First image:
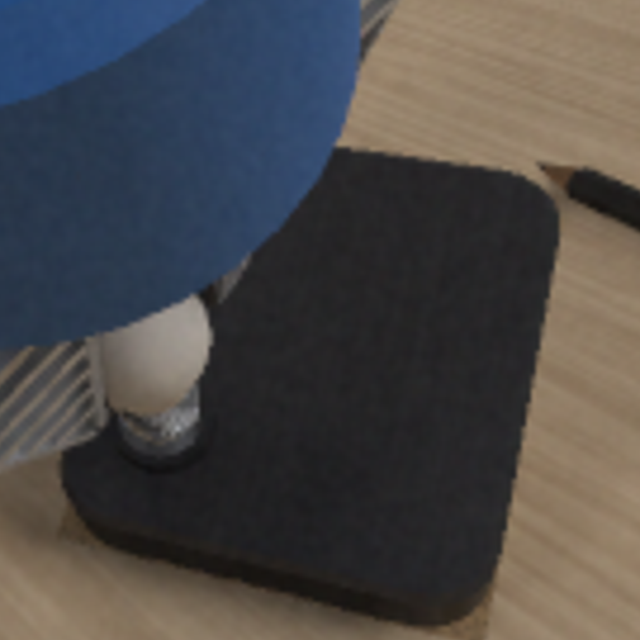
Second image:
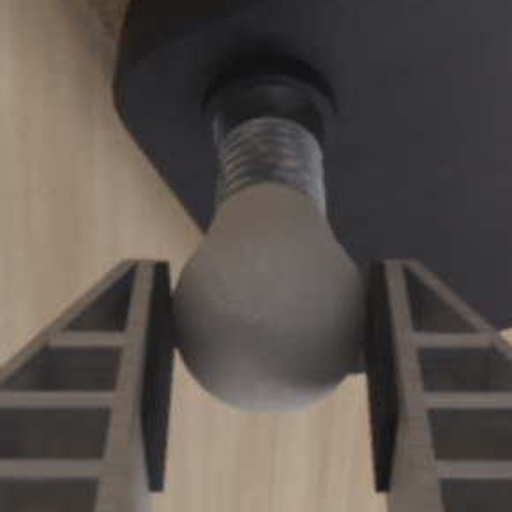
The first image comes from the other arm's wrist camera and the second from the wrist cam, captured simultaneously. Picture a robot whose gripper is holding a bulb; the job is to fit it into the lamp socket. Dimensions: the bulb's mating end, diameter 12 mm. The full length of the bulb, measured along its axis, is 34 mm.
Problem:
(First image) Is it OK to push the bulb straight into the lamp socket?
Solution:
Yes. It's lined up and straight, so guide it straight in.
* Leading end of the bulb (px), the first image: (160, 406)
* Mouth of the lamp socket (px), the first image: (161, 415)
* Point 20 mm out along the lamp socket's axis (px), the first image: (142, 362)
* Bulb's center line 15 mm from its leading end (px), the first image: (145, 366)
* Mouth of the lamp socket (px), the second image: (269, 132)
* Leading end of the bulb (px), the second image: (270, 156)
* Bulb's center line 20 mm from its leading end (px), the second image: (269, 281)
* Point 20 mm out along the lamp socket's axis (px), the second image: (268, 252)
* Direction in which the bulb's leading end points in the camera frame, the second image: [0.00, -0.70, 0.71]
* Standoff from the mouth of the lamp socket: 4 mm
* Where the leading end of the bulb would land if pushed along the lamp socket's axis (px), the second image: (270, 135)
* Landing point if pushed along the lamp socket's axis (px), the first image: (163, 416)

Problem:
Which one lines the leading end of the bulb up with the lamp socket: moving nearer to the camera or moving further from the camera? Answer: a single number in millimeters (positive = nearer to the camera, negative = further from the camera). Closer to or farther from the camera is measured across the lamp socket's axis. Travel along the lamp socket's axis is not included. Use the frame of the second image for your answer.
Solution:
0
